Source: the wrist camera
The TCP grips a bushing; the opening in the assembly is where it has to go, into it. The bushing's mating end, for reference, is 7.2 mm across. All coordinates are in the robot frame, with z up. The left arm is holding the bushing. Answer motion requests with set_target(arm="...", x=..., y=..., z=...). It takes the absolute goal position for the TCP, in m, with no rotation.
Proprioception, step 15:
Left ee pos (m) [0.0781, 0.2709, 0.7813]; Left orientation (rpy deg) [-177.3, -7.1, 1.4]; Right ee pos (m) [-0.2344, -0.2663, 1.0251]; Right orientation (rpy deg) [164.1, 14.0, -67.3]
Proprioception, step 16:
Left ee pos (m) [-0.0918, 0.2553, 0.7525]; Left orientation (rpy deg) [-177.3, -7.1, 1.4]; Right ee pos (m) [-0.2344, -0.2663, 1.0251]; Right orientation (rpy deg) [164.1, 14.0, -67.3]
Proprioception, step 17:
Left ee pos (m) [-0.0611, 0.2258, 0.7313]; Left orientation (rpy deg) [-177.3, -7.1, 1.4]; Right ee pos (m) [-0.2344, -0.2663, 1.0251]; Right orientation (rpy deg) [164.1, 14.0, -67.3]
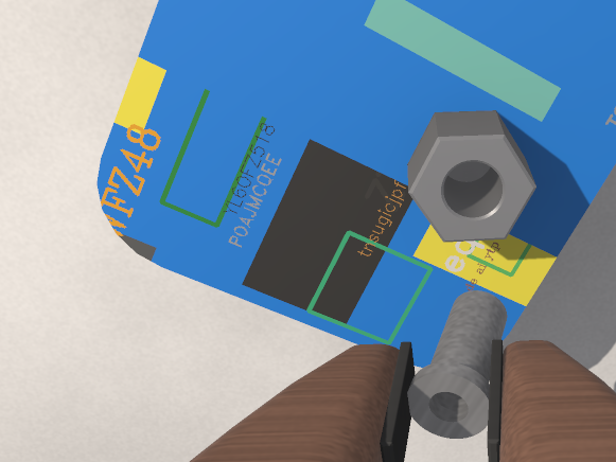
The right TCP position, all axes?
[-0.2344, -0.2663, 1.0251]
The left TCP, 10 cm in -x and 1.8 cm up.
set_target(arm="left", x=-0.1611, y=0.2258, z=0.7493)
